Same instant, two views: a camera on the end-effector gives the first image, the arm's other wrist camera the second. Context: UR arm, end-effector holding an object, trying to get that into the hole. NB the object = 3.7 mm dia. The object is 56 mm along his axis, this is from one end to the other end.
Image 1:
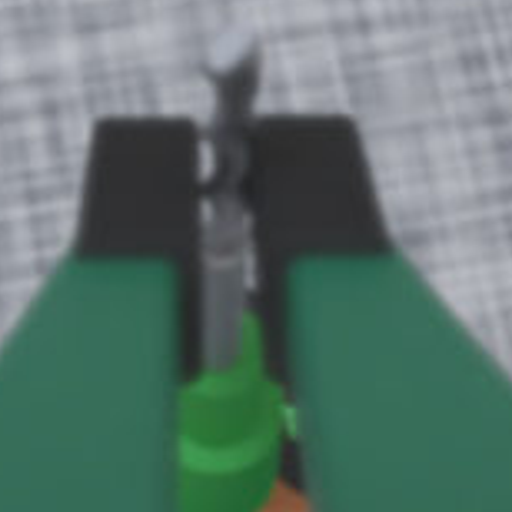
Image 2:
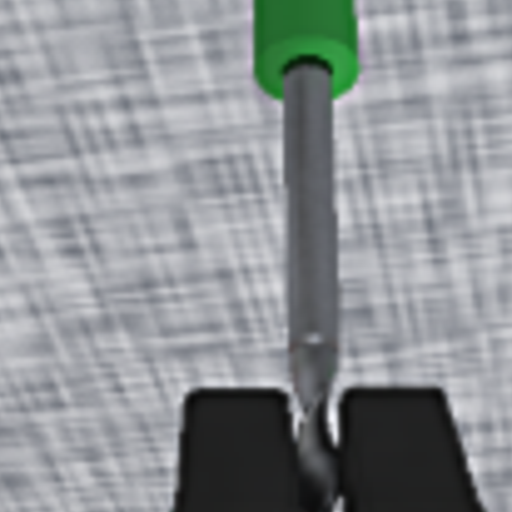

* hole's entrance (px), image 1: (217, 349)
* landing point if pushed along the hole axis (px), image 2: (306, 67)
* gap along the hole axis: 1.1 mm
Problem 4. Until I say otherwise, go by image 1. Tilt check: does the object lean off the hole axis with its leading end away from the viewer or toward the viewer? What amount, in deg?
1.2 degrees away
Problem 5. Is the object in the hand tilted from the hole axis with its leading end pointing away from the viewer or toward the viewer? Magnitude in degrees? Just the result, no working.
1.2 degrees away
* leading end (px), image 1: (217, 350)
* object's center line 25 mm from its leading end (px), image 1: (222, 241)
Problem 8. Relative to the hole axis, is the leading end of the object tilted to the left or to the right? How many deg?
0.6 degrees left
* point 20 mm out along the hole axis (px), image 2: (315, 287)
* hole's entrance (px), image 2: (306, 71)
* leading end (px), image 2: (307, 78)
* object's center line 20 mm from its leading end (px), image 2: (313, 292)
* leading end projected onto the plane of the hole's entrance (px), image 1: (217, 355)
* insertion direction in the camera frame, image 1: [0.02, 0.47, 0.88]
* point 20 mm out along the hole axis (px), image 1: (218, 259)
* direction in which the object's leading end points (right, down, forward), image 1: [0.01, 0.45, 0.89]
